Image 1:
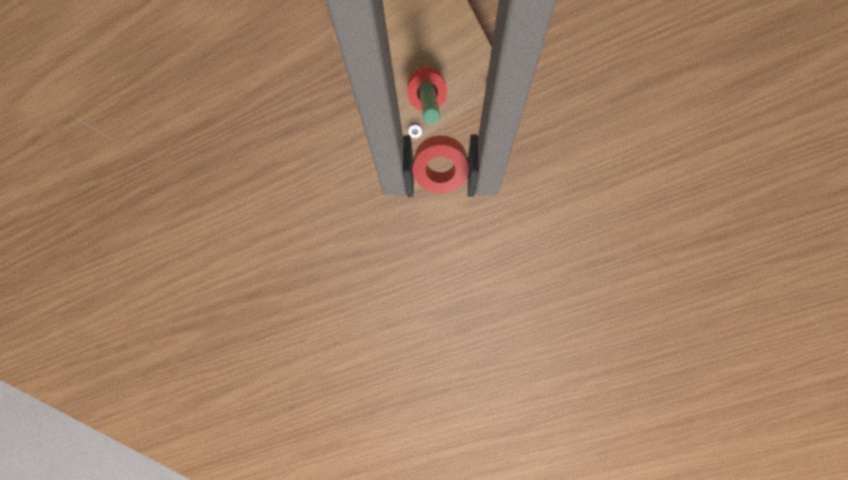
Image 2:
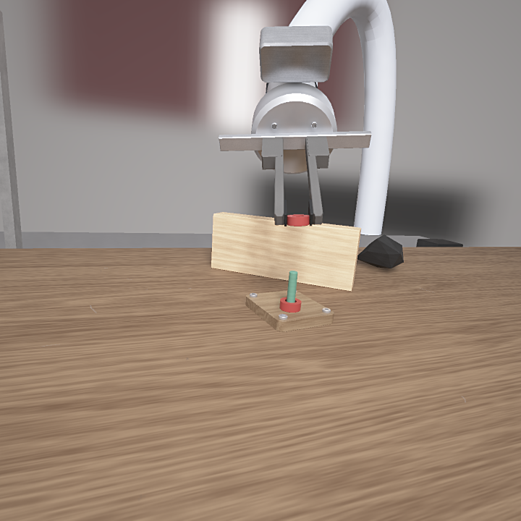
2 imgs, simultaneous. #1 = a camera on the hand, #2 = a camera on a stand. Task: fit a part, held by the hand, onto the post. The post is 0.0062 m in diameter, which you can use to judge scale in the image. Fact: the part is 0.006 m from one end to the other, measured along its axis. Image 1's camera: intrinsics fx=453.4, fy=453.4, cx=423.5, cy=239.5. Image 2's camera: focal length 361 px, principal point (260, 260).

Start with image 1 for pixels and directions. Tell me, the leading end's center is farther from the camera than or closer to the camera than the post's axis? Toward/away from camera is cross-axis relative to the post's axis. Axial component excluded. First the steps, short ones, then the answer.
Image 1: leading end at (440, 159), post at (431, 116)
Image 2: leading end at (298, 224), post at (293, 271)
Let g be the gap along the axis, d the offset away from image 1's camera, and s the offset to the right in image 1
s ≈ 0.3 mm
In image 1 it looks 12.2 mm out along the axis: 0.41 g + 0.91 d = 12.2
In image 2 it looks 32.8 mm out along the axis: 0.97 g - 0.25 d + 0.06 s = 32.8
Solving: g = 33.4 mm, d = -1.6 mm
Answer: Closer
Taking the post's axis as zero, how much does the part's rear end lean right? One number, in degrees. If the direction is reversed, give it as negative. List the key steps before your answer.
Leading end at (440, 159)
10 mm back along its center line: (440, 177)
If it were straight, that would be at (443, 177)
The difference has a component of 3.3 px left
At about 3.66 px/mm, that's 3.3 / 3.66 = 0.9 mm
Its rear end leans asin(0.9 / 10) = 5° that way, so its leading end points right
Answer: -5
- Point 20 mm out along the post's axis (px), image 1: (436, 143)
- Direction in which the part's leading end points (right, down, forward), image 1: [0.03, -0.63, 0.77]
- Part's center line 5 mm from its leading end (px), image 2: (298, 217)
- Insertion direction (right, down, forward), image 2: [-0.07, 0.97, 0.24]
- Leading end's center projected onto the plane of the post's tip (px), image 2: (293, 270)
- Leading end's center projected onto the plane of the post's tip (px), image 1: (431, 112)
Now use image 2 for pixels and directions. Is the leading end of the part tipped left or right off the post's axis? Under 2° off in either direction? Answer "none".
Right
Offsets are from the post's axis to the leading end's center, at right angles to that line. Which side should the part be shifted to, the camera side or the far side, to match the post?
The camera side, 1.7 mm.
